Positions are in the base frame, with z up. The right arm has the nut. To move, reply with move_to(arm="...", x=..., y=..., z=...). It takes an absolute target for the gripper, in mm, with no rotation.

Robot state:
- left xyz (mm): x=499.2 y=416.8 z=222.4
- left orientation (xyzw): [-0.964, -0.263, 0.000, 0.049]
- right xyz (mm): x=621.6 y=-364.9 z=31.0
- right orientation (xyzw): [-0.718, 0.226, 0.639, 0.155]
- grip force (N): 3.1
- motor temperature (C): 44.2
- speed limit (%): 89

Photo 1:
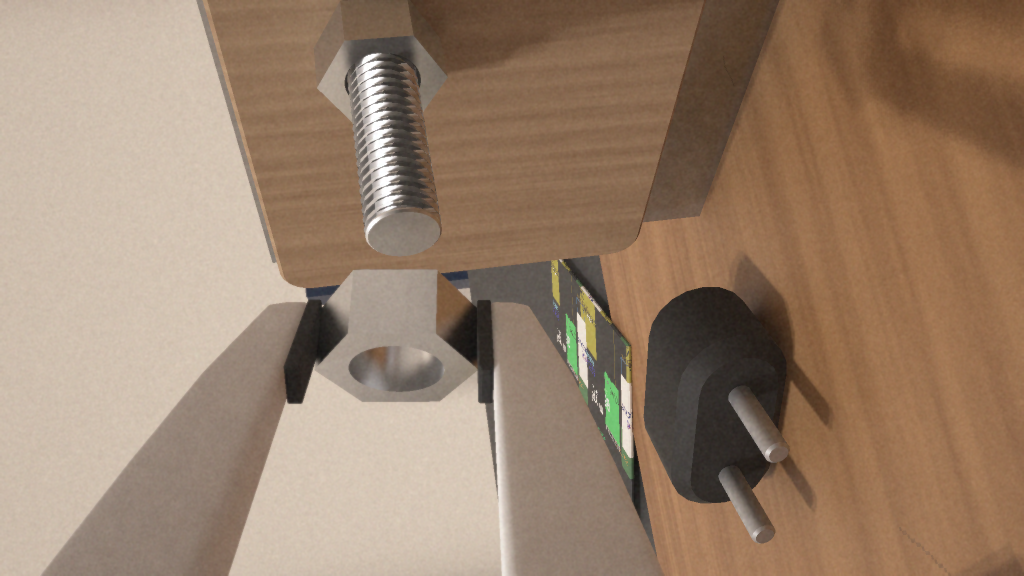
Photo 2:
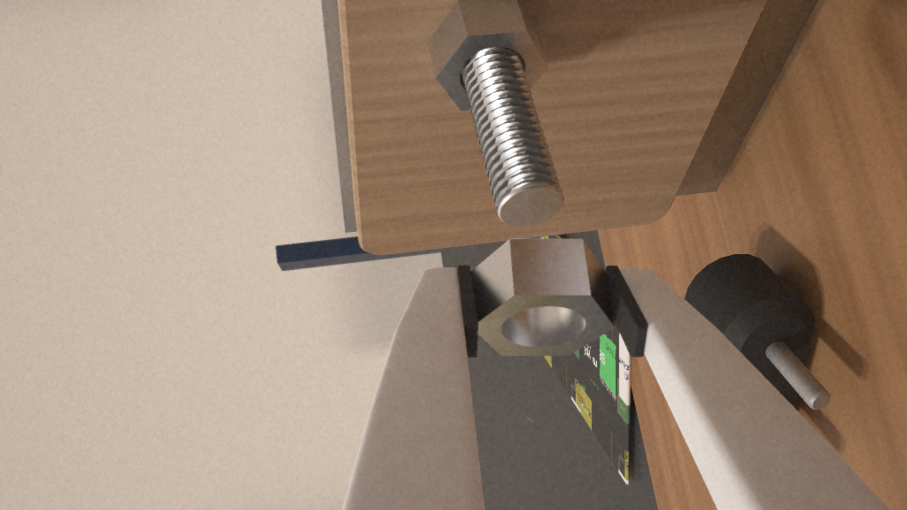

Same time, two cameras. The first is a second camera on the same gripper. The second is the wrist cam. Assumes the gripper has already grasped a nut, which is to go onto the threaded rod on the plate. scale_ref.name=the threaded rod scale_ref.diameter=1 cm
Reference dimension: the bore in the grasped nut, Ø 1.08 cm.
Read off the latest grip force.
3.1 N
